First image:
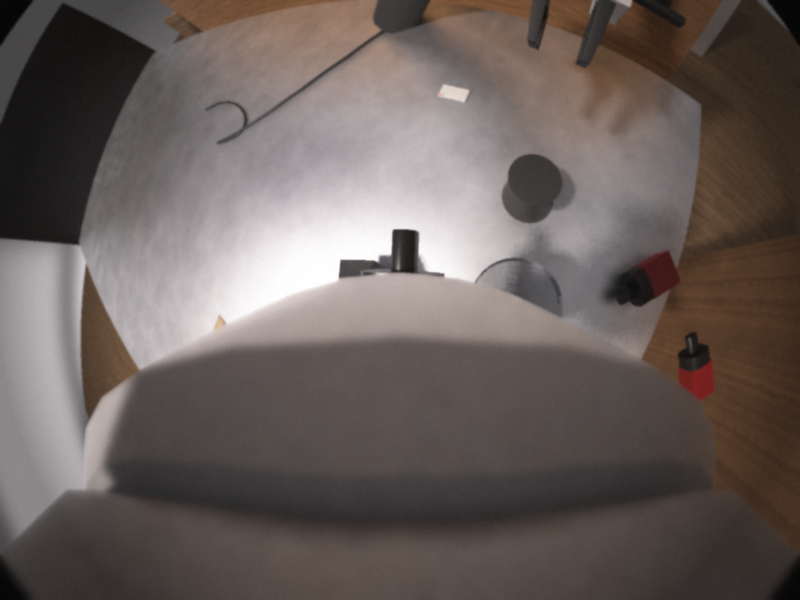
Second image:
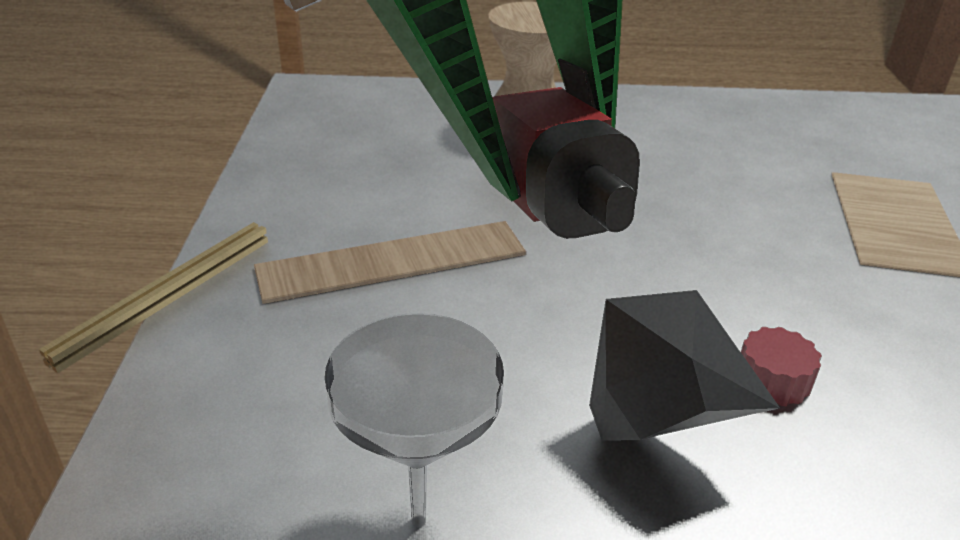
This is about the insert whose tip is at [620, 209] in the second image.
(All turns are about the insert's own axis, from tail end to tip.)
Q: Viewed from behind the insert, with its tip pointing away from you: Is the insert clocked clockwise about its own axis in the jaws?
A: no
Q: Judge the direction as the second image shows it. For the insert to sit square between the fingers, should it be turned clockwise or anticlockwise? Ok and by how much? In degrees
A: 17° anticlockwise
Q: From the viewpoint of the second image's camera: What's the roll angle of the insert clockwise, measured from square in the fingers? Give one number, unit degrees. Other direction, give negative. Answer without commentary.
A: 17
